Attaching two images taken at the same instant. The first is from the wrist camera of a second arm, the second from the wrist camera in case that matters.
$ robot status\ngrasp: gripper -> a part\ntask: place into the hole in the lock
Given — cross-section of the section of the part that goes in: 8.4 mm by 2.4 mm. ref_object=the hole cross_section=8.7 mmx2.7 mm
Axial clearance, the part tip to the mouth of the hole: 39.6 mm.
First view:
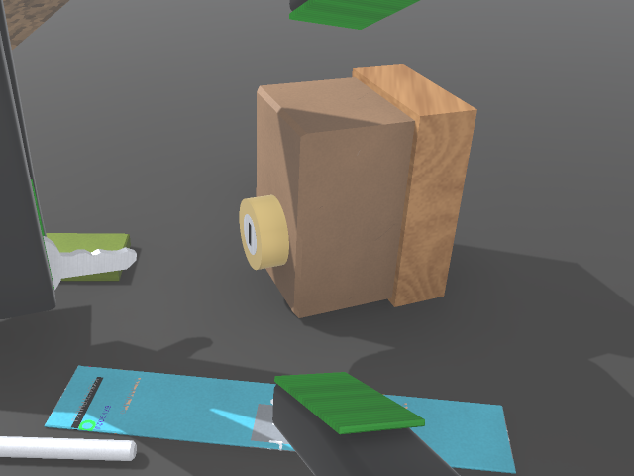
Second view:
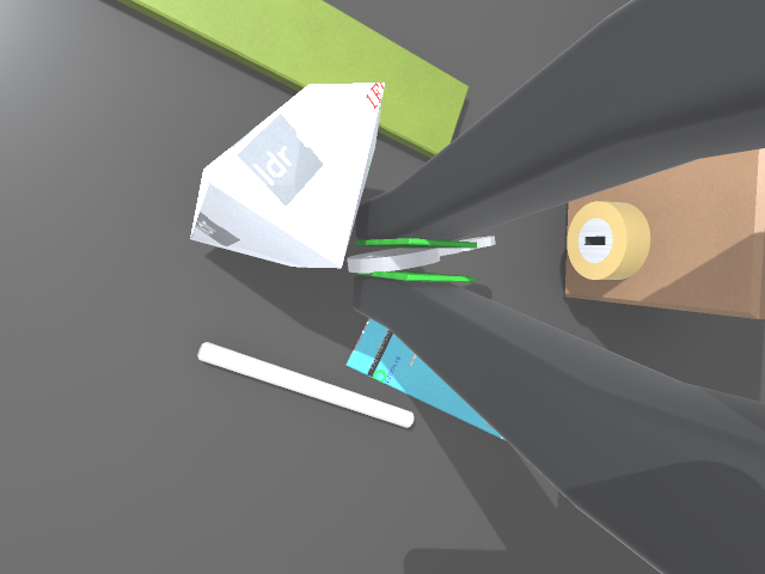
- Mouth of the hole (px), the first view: (250, 234)
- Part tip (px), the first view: (135, 255)
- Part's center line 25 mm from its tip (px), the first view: (55, 265)
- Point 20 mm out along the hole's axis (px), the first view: (193, 244)
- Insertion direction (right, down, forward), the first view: [0.92, -0.16, 0.36]
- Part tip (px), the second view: (491, 240)
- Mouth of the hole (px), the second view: (595, 240)
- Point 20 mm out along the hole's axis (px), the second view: (545, 239)
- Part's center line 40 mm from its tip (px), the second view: (375, 262)
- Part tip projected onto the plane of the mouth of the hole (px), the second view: (595, 242)
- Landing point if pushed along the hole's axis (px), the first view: (250, 235)
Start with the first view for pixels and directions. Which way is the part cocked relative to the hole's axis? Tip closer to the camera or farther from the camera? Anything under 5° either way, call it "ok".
Farther
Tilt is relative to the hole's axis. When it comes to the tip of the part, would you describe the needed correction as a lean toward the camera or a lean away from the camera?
Toward
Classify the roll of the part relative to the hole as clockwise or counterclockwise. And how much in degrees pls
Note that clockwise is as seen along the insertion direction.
0°
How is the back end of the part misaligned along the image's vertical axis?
Tilted up
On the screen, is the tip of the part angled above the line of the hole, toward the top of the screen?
No
